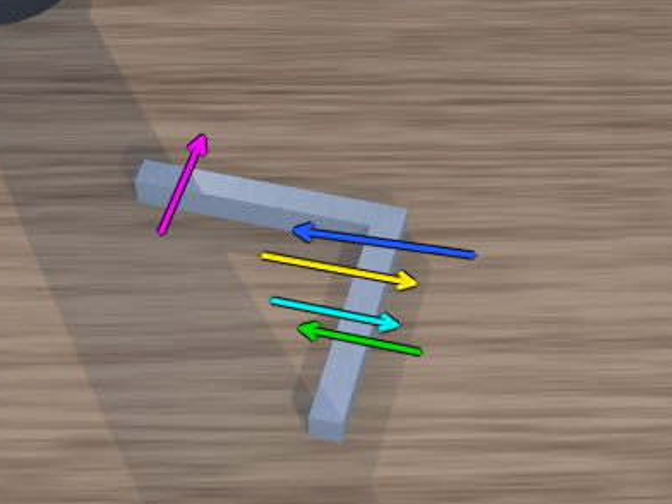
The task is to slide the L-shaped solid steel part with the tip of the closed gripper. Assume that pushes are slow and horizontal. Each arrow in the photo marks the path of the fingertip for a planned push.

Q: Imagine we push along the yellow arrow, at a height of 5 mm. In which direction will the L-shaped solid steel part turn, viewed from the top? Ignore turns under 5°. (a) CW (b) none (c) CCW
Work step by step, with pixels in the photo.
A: The push goes from [263, 255] to [413, 283].
In the photo, it goes mostly right.
The center of mass is at [309, 261].
The push's line passes through the center of mass.
Pushing right, through the center of mass, slides it with almost no turn.
Answer: b
